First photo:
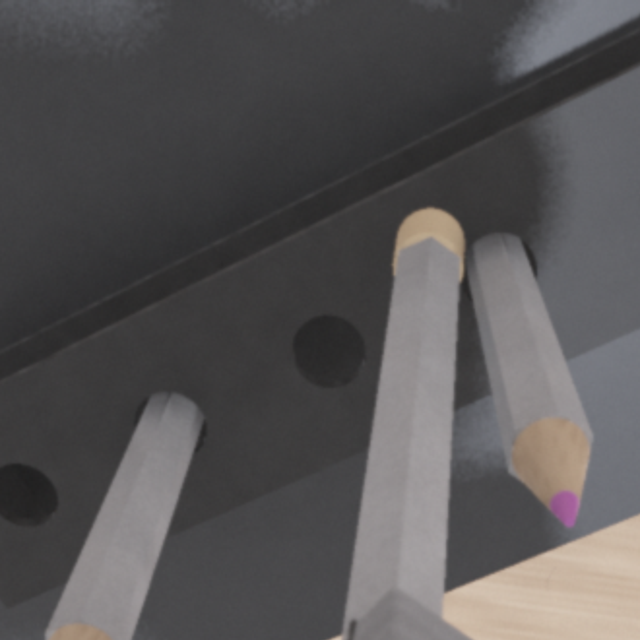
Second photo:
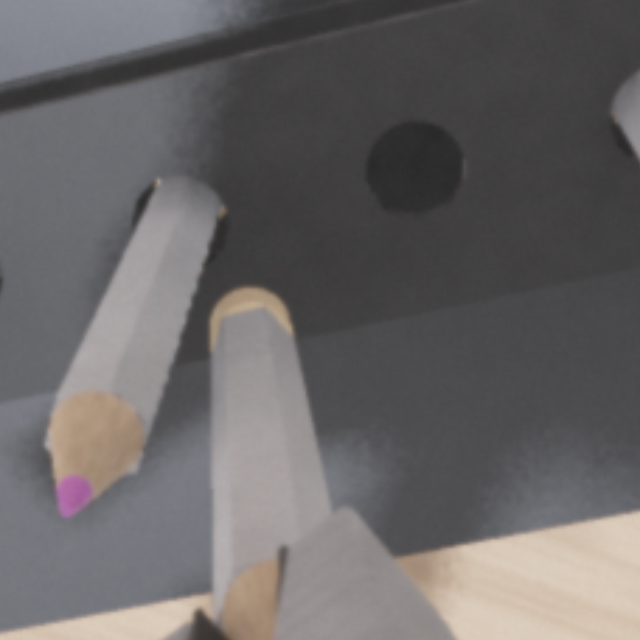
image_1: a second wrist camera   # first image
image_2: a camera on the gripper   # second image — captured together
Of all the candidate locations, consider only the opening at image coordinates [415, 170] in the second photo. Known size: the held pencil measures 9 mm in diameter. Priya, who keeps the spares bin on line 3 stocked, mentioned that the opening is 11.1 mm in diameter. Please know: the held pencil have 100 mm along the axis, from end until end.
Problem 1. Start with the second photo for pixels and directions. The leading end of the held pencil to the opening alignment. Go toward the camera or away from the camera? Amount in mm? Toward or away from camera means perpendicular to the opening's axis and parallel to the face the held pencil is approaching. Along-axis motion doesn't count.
Toward, 17 mm
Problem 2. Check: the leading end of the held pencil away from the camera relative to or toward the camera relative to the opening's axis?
Away
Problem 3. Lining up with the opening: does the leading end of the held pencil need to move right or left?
Right
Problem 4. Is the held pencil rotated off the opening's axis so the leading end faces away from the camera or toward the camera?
Away
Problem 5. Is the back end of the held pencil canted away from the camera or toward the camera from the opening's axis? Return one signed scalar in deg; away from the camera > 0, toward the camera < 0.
-7
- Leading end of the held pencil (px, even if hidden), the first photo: (430, 240)
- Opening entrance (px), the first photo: (328, 352)
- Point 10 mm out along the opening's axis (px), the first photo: (326, 376)
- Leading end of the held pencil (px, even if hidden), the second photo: (250, 325)
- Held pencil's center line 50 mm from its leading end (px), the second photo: (264, 454)
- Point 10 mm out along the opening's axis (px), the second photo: (416, 193)
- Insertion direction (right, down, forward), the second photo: [0.05, -0.47, 0.88]
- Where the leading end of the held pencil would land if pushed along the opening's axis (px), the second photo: (255, 298)
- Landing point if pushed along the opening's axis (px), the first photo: (428, 222)
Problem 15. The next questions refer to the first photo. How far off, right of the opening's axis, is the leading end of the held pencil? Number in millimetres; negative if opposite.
14
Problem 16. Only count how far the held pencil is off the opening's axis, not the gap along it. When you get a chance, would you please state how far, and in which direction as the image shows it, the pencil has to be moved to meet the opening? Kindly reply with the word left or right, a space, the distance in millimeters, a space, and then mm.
left 14 mm
